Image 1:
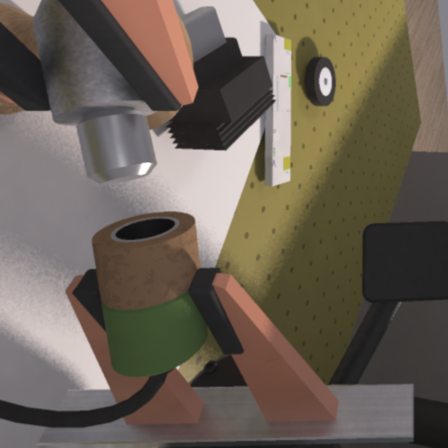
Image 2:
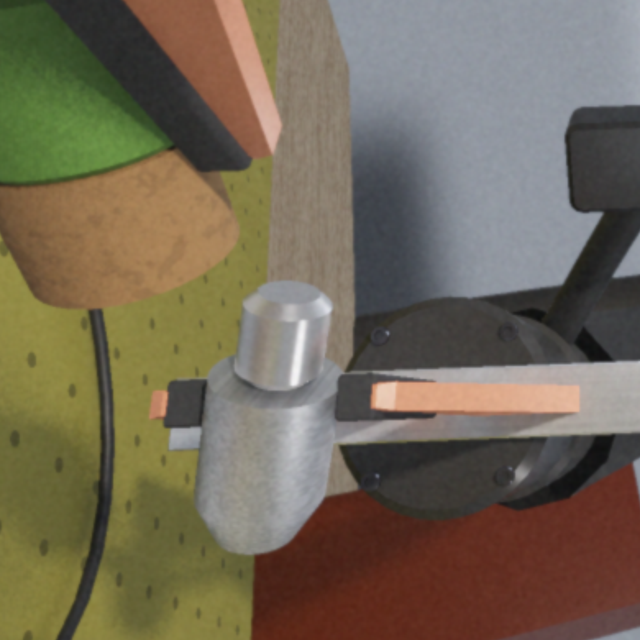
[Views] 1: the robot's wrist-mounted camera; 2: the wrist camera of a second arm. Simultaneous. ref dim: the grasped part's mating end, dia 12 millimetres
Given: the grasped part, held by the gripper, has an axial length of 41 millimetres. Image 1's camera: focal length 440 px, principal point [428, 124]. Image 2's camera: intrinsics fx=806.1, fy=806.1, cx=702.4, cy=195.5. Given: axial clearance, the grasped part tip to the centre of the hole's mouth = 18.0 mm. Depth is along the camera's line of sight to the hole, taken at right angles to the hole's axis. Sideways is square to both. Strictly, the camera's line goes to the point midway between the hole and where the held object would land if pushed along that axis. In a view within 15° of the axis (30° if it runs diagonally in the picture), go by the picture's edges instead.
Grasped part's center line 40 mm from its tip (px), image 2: [257, 522]
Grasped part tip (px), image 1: [125, 179]
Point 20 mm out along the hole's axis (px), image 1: [135, 150]
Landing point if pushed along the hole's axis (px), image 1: [136, 259]
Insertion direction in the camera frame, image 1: [-0.01, 0.98, 0.20]
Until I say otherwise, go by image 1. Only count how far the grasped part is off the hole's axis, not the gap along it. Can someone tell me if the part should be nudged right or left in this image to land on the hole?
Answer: It should be nudged right.
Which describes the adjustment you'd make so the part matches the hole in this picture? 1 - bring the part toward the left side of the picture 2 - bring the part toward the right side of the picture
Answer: 2
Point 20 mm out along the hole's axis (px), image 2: [194, 377]
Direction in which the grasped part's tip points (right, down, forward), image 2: [0.24, -0.94, -0.22]
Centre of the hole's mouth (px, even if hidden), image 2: [139, 252]
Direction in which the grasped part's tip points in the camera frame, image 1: [0.27, 0.96, -0.07]
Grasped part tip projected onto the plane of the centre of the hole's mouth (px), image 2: [254, 187]
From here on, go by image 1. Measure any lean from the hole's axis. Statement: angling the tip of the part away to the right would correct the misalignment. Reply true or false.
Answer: false
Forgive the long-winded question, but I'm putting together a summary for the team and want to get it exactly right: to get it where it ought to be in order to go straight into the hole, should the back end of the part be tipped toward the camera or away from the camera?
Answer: Toward
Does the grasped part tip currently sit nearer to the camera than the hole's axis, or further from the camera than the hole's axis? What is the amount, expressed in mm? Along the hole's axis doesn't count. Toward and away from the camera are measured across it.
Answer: Nearer, 17 mm
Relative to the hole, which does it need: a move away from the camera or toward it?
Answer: away
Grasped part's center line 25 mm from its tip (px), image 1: [99, 63]
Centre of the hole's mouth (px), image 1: [146, 228]
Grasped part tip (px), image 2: [290, 292]
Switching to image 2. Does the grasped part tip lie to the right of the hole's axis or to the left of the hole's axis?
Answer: Right
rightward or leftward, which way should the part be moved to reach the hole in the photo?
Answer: leftward
